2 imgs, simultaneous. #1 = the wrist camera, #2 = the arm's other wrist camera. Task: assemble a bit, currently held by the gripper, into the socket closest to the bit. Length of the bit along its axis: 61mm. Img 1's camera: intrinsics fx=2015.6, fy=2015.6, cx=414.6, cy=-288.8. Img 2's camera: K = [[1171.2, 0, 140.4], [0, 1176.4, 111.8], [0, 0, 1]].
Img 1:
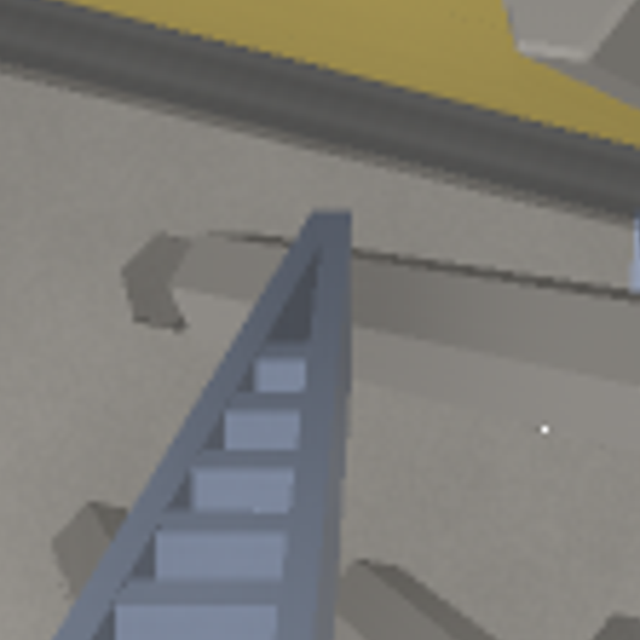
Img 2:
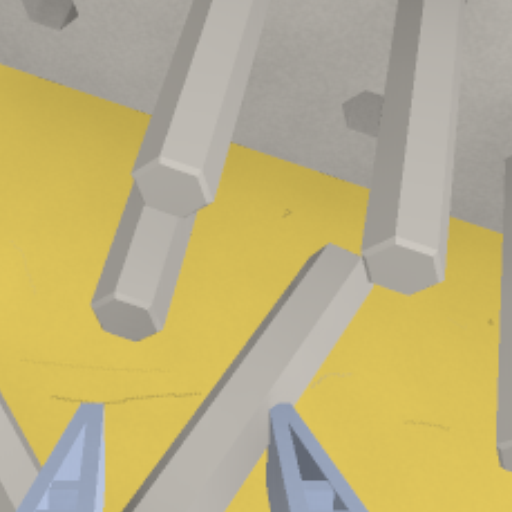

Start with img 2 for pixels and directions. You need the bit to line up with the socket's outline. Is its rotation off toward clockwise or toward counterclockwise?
It's off toward counterclockwise.
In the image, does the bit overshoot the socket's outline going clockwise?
No.
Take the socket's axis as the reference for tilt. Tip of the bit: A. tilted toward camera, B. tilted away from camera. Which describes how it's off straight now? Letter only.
B
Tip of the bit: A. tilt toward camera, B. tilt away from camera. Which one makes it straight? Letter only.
A
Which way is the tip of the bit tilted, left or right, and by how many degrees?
Right, 19 degrees
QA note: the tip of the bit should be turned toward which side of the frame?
Left
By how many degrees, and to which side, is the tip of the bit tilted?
19° to the right
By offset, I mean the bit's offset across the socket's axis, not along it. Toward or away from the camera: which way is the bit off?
Away from the camera
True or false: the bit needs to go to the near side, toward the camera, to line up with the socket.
True
